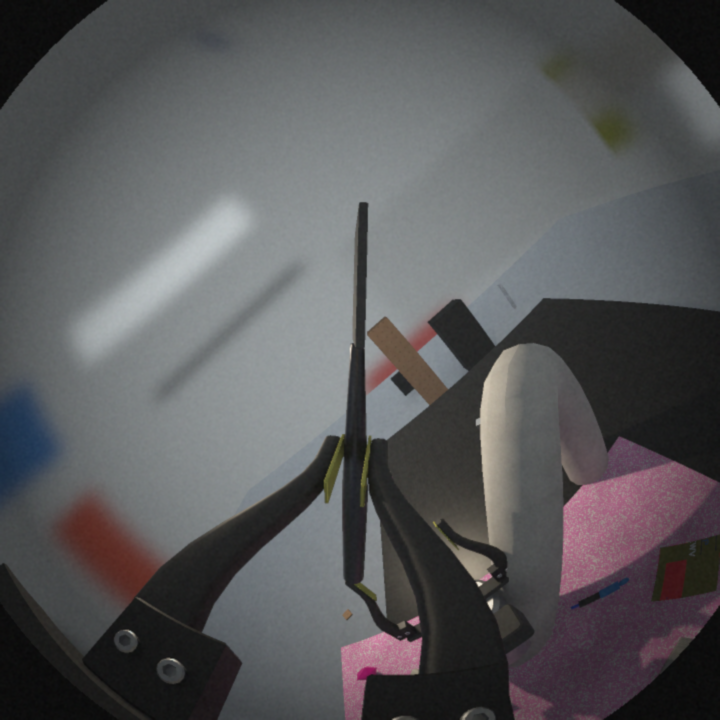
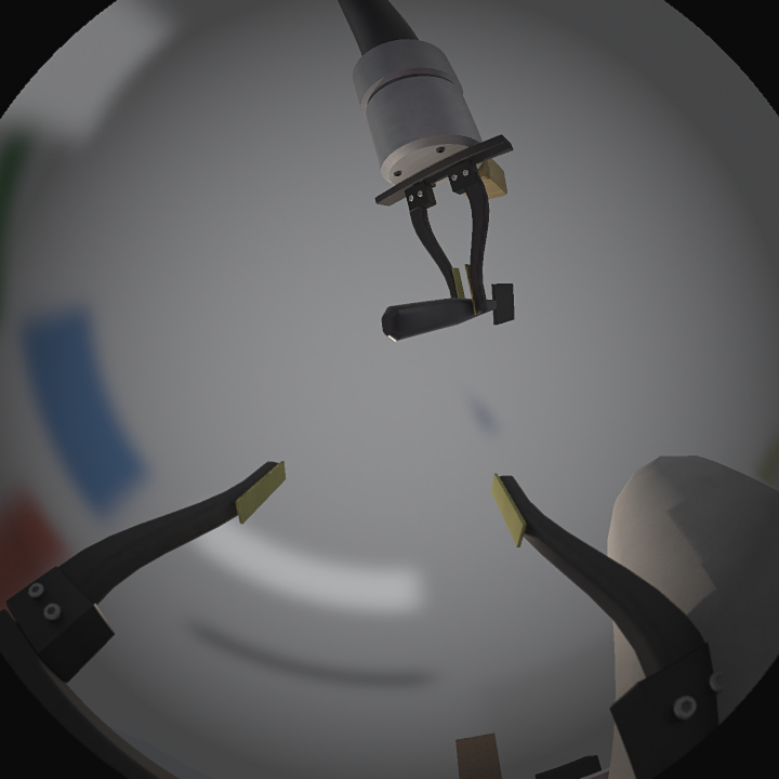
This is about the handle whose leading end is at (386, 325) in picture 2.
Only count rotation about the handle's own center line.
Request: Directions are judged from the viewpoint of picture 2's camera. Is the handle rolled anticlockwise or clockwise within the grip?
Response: clockwise
